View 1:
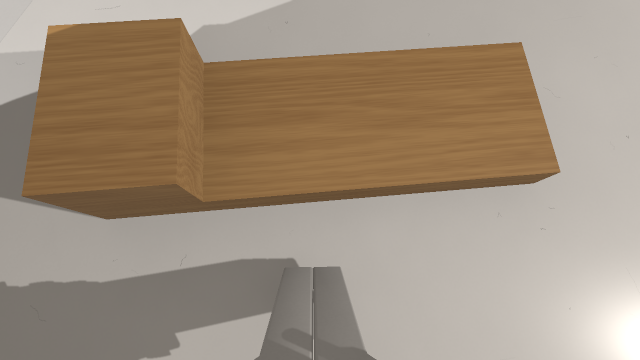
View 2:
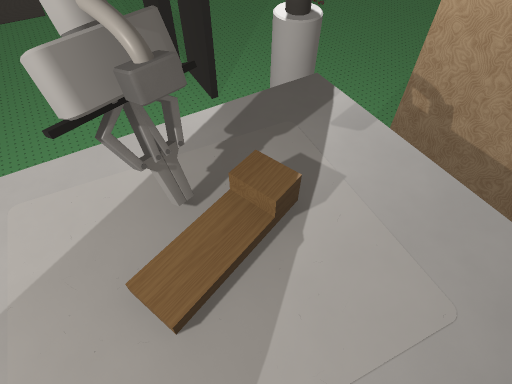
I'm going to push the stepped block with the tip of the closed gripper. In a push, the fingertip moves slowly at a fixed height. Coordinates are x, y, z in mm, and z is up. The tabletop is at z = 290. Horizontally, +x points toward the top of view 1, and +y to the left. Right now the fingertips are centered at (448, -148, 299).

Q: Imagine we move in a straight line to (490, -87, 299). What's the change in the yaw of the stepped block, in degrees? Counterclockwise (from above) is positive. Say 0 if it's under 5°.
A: -13

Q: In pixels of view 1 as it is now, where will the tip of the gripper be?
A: (149, 170)

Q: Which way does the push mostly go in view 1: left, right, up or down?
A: left

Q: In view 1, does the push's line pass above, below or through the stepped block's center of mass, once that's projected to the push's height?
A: Below it
